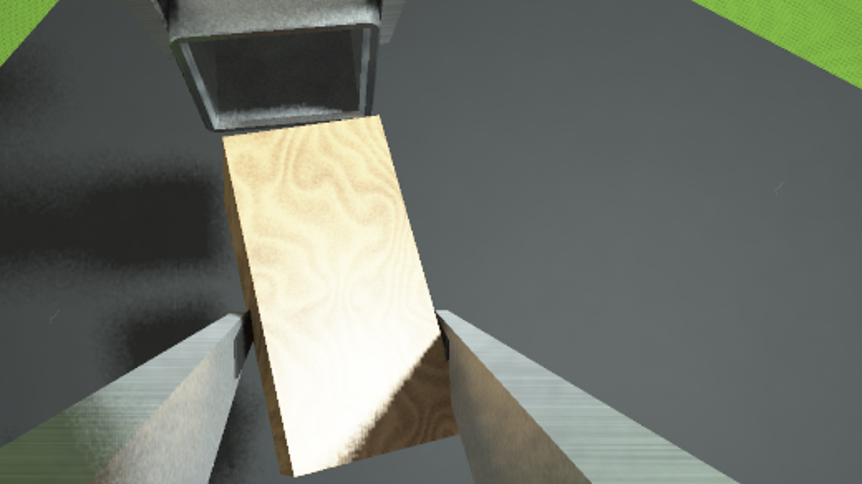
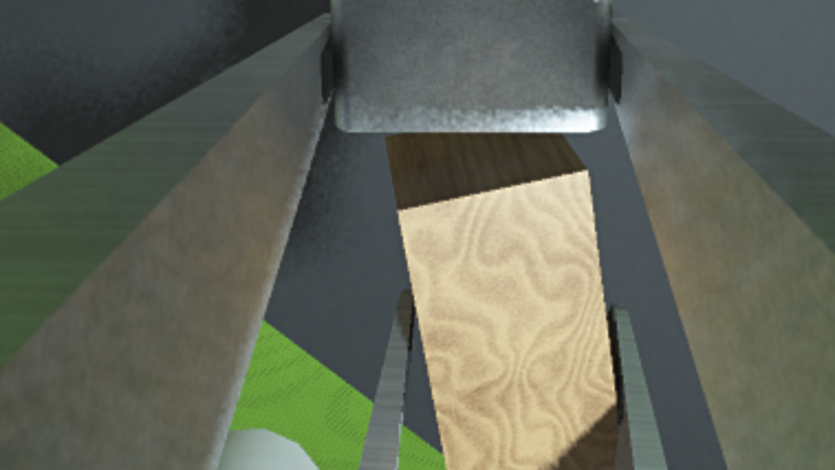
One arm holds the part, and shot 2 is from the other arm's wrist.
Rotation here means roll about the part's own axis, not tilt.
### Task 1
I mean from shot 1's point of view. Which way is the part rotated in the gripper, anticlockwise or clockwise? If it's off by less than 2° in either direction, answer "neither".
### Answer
Clockwise
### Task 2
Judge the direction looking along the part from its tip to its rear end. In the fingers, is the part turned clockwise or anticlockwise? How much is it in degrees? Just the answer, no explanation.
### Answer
Anticlockwise, 9°
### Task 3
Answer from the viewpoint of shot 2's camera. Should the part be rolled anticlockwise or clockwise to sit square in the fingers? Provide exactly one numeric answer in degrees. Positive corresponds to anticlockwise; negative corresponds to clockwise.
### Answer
-9
